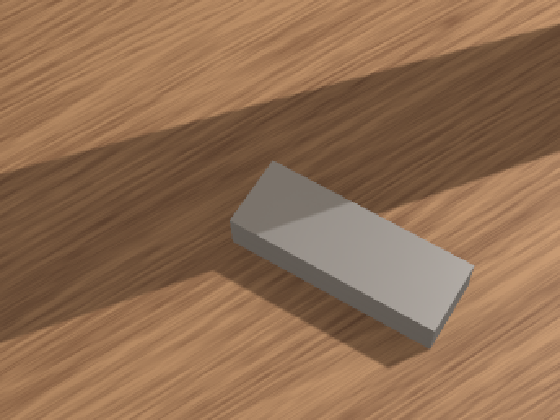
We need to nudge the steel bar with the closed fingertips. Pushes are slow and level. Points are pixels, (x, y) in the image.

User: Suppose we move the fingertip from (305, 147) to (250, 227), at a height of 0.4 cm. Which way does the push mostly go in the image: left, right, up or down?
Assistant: down

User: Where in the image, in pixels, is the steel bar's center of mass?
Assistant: (350, 253)

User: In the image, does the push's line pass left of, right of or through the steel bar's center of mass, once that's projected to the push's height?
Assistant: Left of it

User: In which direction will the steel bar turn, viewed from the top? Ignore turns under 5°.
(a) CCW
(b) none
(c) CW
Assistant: a
